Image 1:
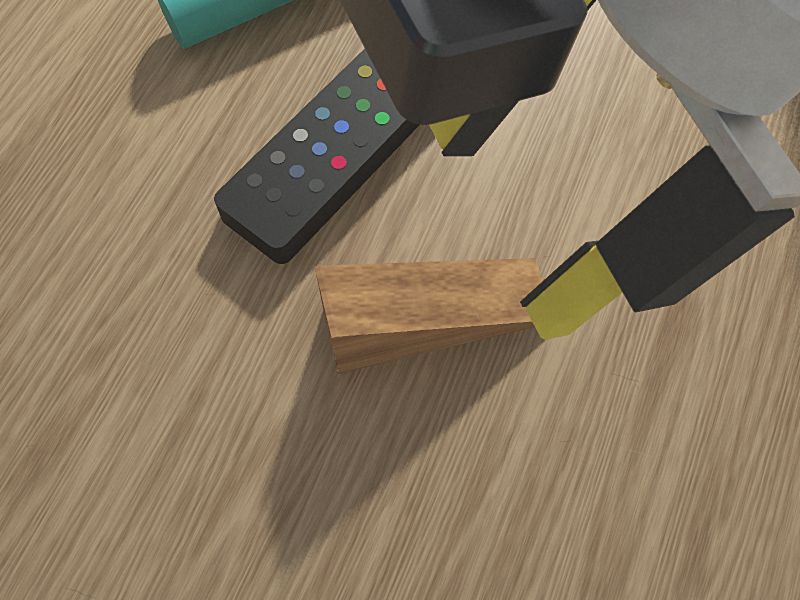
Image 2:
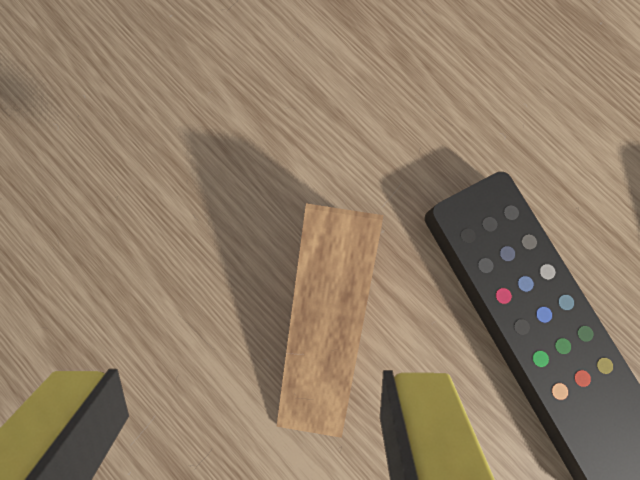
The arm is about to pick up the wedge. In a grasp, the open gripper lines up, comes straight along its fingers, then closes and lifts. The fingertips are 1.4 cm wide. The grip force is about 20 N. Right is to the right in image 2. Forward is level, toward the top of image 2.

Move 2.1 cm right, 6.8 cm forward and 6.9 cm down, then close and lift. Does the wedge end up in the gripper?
No.

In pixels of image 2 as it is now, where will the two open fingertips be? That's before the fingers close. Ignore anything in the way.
(268, 185) and (402, 185)

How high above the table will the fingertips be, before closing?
4.1 cm

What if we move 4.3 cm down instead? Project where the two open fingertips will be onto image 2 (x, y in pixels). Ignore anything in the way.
(190, 360) and (362, 360)

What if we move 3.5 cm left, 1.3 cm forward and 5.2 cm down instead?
(102, 318) and (260, 319)
